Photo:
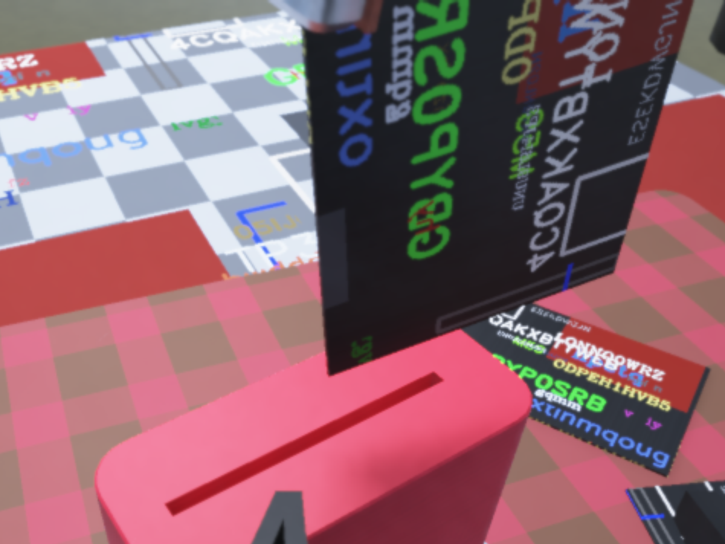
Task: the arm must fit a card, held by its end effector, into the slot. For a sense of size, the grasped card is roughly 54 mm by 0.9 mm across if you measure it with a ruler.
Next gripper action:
Swing the card's top 5° right and 5° away from the camera, pivoting on its lower end. Roll it 12° counterclockwise, as seen from its top. Shift the card 23.2 mm left and 18.9 mm towards the camera. Then push it straight in.
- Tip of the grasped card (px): (474, 322)
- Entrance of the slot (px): (314, 437)
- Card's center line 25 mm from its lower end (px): (489, 200)
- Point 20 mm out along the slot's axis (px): (320, 350)
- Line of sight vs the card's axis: 45°
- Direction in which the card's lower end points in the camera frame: [0.12, 0.67, 0.73]
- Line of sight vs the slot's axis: 41°
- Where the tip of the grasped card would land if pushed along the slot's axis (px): (459, 383)
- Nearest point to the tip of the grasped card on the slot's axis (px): (318, 376)
